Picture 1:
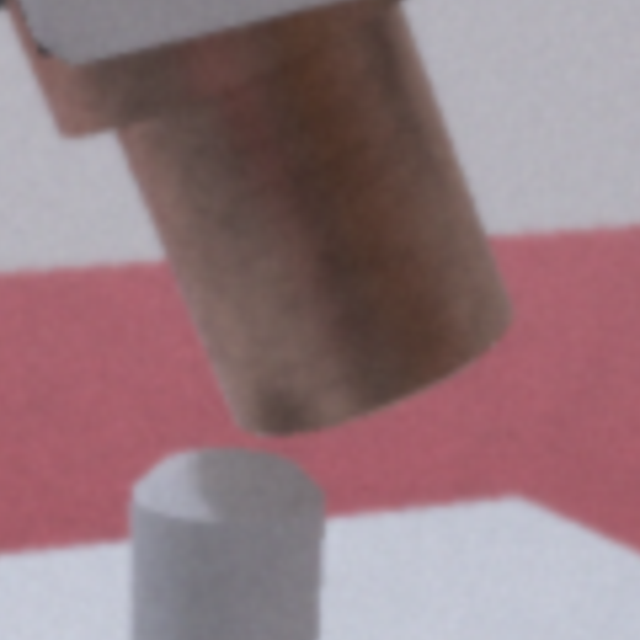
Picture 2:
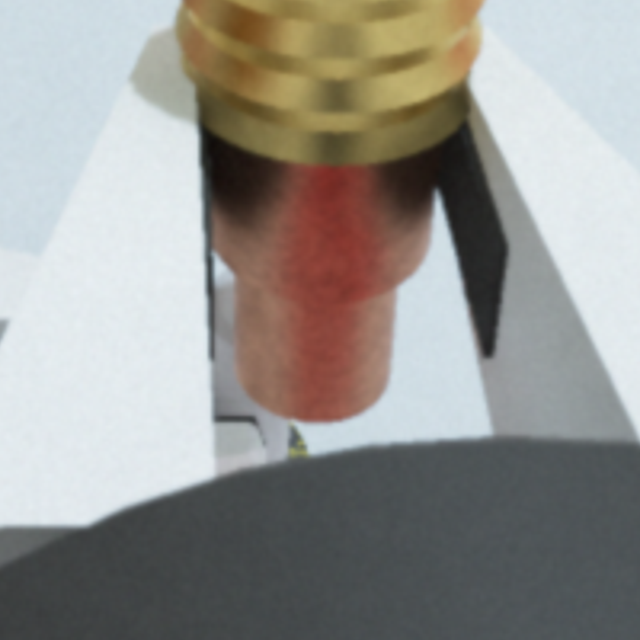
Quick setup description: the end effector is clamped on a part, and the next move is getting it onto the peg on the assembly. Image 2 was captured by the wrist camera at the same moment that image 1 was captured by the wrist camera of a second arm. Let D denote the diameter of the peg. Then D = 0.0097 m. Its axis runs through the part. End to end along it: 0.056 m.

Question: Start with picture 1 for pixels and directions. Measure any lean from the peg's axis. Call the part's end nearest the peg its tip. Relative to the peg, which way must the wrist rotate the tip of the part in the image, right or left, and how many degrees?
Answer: Left, 24 degrees
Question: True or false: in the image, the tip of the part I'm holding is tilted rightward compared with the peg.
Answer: True
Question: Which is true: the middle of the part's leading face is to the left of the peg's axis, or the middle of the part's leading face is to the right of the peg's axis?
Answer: Right
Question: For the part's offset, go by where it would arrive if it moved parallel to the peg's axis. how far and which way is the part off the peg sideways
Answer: 7 mm right
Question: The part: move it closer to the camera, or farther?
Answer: Closer
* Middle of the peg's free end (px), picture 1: (229, 467)
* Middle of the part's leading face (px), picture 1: (374, 370)
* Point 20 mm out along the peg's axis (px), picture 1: (244, 53)
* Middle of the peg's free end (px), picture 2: (253, 300)
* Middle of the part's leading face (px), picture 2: (311, 364)
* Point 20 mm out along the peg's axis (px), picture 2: (256, 214)
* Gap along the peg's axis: 4 mm
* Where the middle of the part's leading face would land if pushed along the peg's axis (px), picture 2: (310, 376)
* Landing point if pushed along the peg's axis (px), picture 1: (370, 437)
